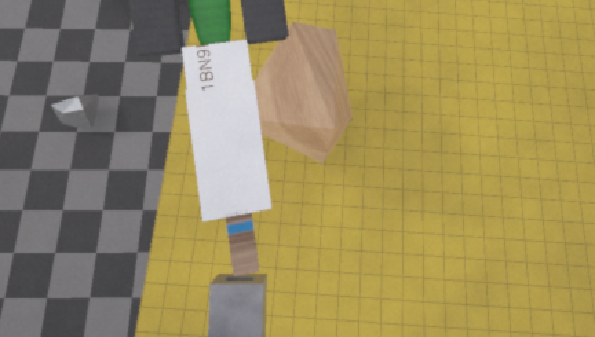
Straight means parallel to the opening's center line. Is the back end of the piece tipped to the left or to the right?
left
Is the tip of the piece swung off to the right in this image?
Yes.
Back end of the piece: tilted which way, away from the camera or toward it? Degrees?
Toward the camera, 7°
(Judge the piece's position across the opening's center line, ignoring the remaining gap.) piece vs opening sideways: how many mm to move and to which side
1.6 mm, left
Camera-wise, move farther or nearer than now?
Farther
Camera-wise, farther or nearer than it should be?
Nearer
